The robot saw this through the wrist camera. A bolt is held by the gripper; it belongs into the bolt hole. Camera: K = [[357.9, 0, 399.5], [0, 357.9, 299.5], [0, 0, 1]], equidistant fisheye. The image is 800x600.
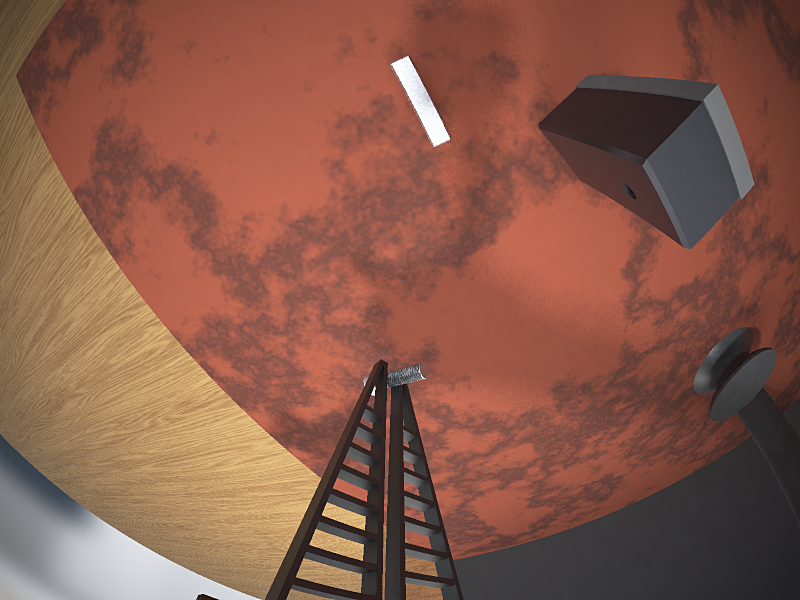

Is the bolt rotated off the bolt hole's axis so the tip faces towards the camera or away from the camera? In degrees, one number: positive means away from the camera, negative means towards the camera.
-5
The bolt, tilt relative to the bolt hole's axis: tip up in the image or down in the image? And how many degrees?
Down, 20 degrees
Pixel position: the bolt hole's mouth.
(628, 190)
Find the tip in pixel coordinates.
(424, 370)
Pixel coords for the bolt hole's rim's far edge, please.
(626, 192)
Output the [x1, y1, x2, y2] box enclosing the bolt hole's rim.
[621, 182, 636, 199]
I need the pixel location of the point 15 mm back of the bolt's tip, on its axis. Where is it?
(389, 379)
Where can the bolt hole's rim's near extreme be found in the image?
(630, 188)
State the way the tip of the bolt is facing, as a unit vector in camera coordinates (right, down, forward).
[0.80, -0.32, -0.50]
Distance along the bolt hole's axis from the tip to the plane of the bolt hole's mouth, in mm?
88.6 mm
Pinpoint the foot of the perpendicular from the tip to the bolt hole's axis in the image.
(424, 369)
